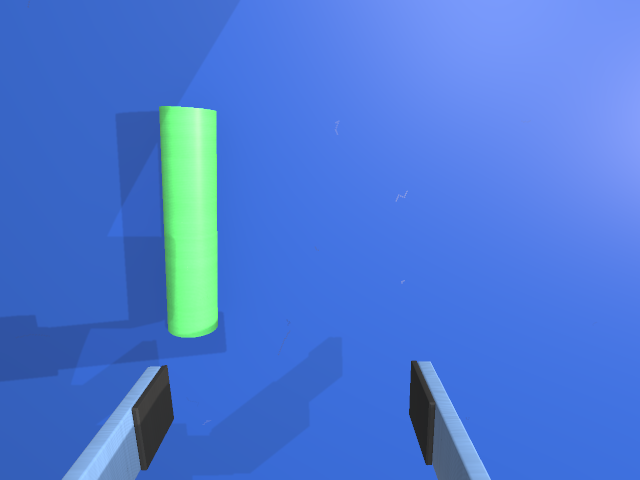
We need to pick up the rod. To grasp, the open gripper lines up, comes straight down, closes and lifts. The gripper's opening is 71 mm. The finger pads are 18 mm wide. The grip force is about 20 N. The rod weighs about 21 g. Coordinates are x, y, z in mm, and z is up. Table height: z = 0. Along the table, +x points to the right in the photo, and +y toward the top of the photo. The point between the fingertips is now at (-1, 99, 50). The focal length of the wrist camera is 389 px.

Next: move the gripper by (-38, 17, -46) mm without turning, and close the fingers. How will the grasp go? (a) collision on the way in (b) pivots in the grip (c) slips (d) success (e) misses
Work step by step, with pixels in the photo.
Open fingertips: (114, 285) and (291, 282)
Their height above the table: 5 mm
Way in: clear.
The fingers overlap it by 14 mm from their tips.
Width at the pads: 19 mm
Once gripped, the pads press on it head-on.
Weight: about 21 g
Center of mass: (191, 225), 25 mm horizontally from the middle of where it's gripped
The pads can hold that.
Answer: d
